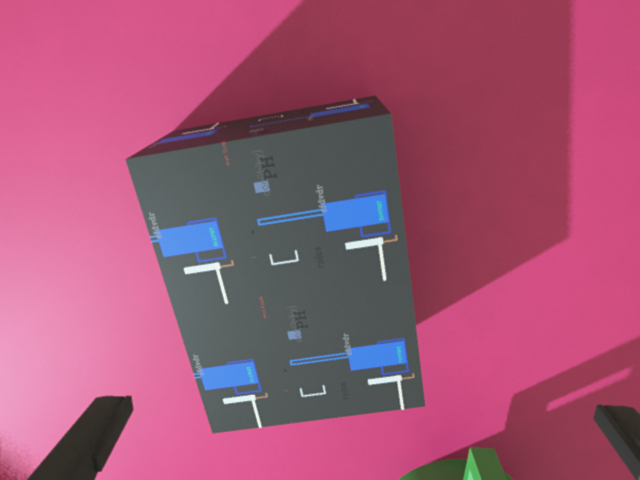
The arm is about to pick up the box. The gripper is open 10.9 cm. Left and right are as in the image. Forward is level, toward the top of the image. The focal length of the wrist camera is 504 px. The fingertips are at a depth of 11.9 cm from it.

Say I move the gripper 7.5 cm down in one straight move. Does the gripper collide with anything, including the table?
Yes.

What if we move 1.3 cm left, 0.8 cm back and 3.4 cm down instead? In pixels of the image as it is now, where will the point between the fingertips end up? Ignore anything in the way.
(311, 351)

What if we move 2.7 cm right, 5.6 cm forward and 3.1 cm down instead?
(467, 146)

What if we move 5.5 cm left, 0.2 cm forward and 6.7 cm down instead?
(196, 275)

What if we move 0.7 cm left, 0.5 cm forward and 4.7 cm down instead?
(330, 294)

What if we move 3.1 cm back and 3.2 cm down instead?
(353, 415)

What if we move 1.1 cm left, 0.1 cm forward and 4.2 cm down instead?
(318, 311)

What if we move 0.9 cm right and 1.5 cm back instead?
(397, 456)
